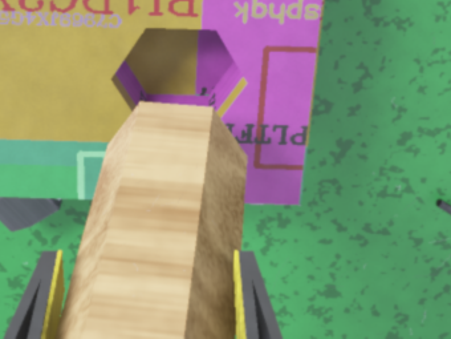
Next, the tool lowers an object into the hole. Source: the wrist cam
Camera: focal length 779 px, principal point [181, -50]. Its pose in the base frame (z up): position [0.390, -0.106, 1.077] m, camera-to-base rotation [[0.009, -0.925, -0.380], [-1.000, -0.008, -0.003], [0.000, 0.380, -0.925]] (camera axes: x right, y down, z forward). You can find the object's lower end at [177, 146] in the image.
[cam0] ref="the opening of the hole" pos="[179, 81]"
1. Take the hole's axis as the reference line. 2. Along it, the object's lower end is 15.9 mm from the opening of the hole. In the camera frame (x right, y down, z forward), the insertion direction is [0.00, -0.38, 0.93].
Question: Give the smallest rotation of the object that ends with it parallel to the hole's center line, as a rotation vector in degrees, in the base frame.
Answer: [7, 9, 0]

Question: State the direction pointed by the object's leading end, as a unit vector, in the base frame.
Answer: [0.15, -0.12, -0.98]

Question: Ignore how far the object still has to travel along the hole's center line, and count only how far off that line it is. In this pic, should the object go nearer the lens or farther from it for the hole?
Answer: Nearer

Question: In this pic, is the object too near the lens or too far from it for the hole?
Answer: Too far

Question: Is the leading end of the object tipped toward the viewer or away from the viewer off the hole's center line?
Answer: toward

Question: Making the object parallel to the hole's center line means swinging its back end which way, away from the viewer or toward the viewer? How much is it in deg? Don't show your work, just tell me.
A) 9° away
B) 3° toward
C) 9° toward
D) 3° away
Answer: C

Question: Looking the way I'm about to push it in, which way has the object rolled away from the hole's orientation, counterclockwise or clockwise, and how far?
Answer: Counterclockwise, 2°.

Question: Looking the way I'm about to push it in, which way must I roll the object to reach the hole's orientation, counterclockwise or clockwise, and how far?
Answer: Clockwise, 2°.

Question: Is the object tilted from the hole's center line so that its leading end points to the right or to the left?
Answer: right

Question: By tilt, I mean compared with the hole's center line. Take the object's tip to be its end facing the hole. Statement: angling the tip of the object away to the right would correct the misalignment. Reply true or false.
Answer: false

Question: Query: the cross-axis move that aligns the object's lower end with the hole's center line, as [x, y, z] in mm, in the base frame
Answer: [7.1, -0.2, 0.0]

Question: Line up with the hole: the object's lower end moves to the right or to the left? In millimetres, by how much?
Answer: 0 mm

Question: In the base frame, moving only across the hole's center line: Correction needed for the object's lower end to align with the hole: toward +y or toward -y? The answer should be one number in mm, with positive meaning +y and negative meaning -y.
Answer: 0
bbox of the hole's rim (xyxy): [114, 27, 243, 131]
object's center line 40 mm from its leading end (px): [150, 308]
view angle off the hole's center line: 32°
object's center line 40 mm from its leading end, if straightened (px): [176, 286]
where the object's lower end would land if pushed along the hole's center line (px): [178, 106]
